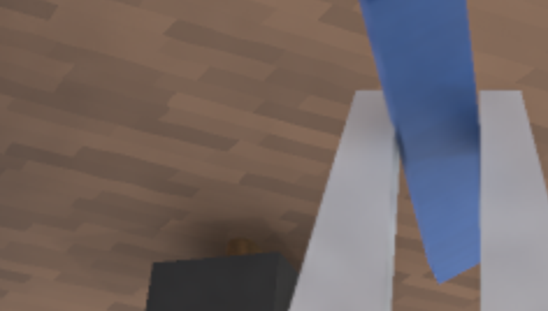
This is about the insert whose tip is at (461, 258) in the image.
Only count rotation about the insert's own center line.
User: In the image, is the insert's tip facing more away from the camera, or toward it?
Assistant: away

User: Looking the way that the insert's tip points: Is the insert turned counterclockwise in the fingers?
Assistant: yes

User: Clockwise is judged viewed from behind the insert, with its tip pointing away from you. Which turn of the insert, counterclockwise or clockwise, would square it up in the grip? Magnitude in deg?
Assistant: clockwise, 27°

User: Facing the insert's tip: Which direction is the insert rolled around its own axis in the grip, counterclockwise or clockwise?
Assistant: clockwise
